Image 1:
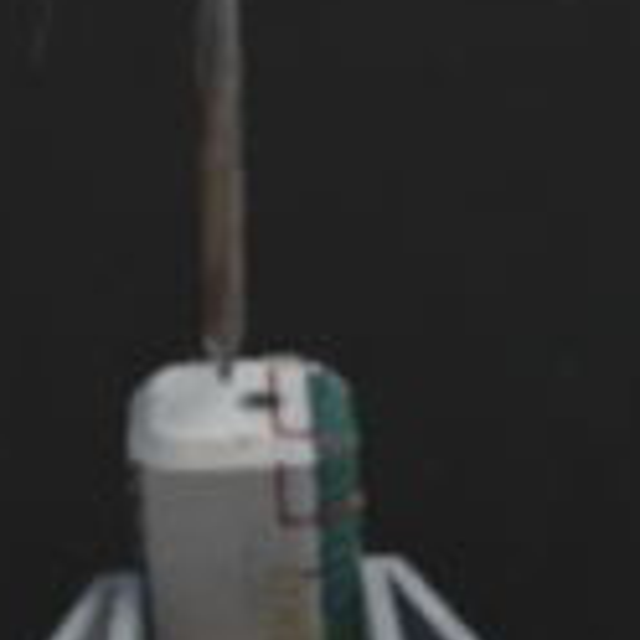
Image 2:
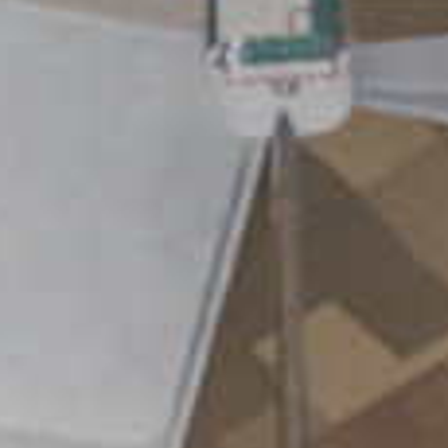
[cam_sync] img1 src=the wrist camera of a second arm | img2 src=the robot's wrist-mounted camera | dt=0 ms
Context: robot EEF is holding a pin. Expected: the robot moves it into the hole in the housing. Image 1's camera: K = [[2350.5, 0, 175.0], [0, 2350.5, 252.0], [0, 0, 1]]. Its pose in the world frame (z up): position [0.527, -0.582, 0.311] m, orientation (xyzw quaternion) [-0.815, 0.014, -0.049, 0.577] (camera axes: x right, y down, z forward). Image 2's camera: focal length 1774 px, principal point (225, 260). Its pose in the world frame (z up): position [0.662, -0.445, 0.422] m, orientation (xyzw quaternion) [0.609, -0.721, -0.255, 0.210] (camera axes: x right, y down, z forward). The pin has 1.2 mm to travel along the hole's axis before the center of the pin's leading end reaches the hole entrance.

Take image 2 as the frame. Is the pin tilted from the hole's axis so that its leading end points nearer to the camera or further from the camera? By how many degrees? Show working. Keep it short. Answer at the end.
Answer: If it were straight, the pin would be seen about 41° from end-on
It's seen about 39° from end-on
Its back end leans 41 - 39 = 2° nearer to the camera, so its leading end points further from the camera
So: Further, 2°
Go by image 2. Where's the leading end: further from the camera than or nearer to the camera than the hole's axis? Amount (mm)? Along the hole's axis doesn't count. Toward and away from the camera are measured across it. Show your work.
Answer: Image 2: leading end at (283, 107), hole at (285, 86)
Image 1: leading end at (225, 385), hole at (258, 401)
Let g be the gap along the axis, d the offset away from image 2's camera, and s the offset to the right in image 2
s ≈ -0.3 mm
In image 2 it looks 2.5 mm out along the axis: 0.65 g + 0.76 d = 2.5
In image 1 it looks 1.2 mm out along the axis: 0.92 g + 0.01 d - 0.39 s = 1.2
Solving: g = 1.2 mm, d = 2.3 mm
So: Further, 2.3 mm
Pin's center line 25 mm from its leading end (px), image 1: (217, 36)
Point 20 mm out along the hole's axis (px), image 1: (242, 125)
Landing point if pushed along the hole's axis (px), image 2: (282, 101)
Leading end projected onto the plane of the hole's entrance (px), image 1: (226, 400)
